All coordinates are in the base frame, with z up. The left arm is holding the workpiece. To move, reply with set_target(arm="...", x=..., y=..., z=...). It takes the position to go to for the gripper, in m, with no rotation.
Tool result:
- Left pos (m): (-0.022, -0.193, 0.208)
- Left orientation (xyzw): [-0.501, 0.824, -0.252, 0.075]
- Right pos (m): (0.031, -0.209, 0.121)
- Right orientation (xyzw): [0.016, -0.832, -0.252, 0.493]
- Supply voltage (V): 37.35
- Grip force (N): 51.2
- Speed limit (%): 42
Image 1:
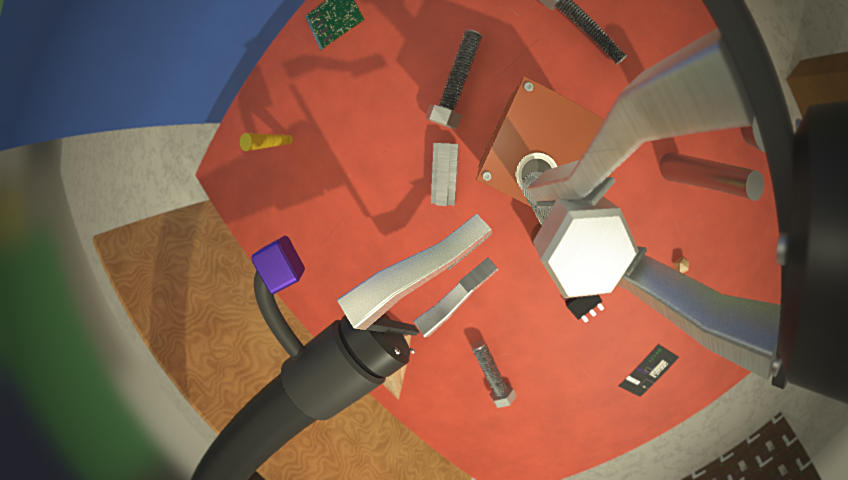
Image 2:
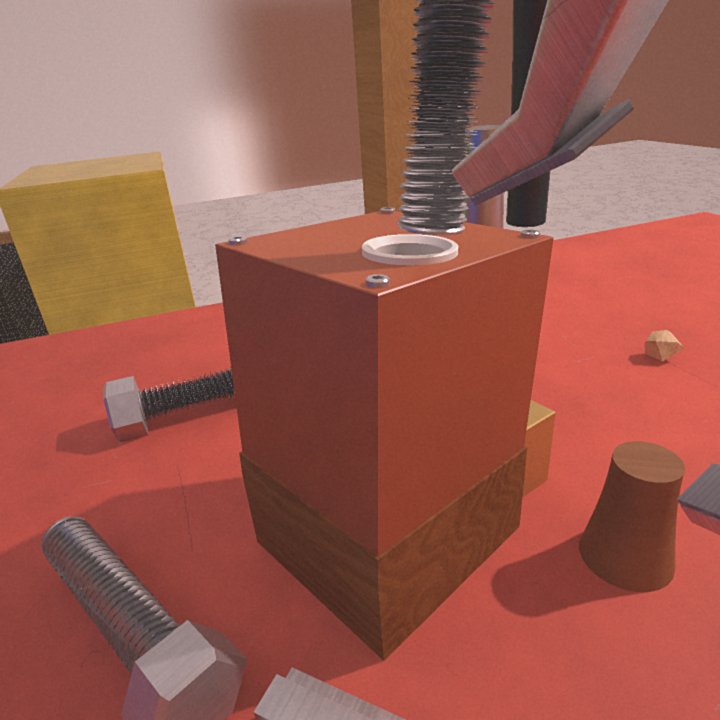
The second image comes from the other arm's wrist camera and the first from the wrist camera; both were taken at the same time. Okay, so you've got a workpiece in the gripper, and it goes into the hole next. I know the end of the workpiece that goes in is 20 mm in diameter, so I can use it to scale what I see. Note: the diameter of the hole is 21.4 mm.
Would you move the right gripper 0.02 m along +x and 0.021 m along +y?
set_target(arm="right", x=0.051, y=-0.188, z=0.121)
